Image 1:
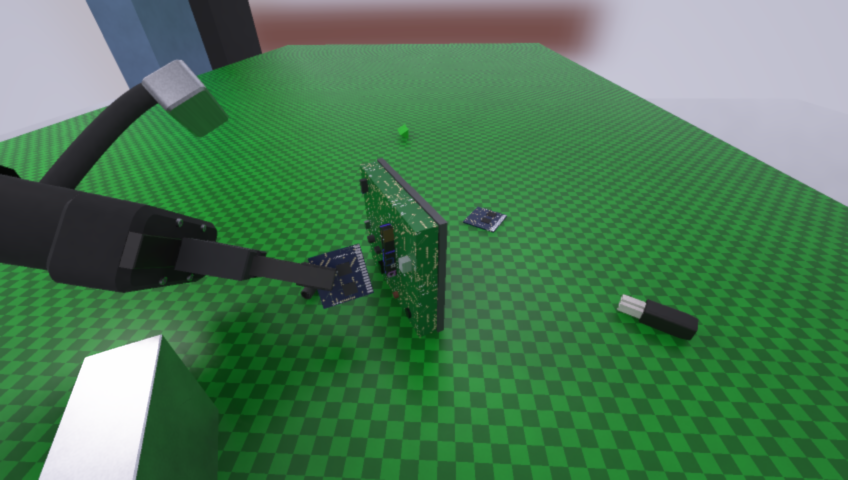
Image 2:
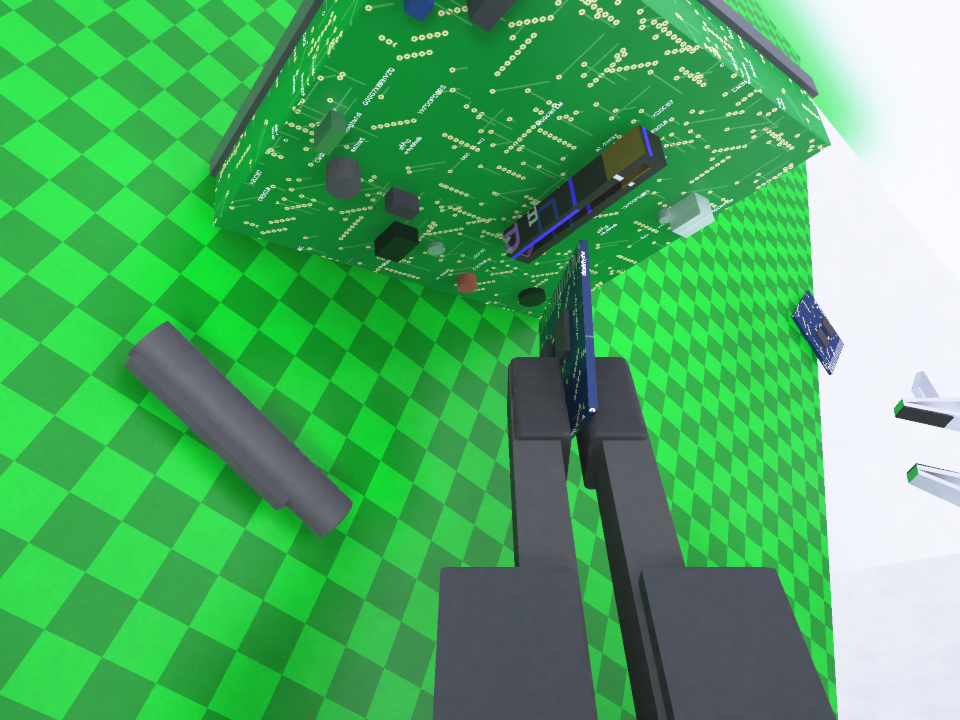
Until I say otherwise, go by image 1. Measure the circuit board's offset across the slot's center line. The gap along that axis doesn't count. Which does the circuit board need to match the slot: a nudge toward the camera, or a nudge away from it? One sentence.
It needs a nudge toward the camera.
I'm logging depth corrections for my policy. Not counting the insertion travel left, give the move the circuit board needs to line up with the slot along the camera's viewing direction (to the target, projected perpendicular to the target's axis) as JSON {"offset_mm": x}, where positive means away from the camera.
{"offset_mm": -5.9}
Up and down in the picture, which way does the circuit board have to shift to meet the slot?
Up
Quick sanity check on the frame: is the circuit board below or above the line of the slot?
Below
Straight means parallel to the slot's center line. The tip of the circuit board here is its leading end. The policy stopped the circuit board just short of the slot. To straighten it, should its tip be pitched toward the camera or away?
Its tip should be pitched away from the camera.
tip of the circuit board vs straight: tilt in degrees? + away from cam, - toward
-7°
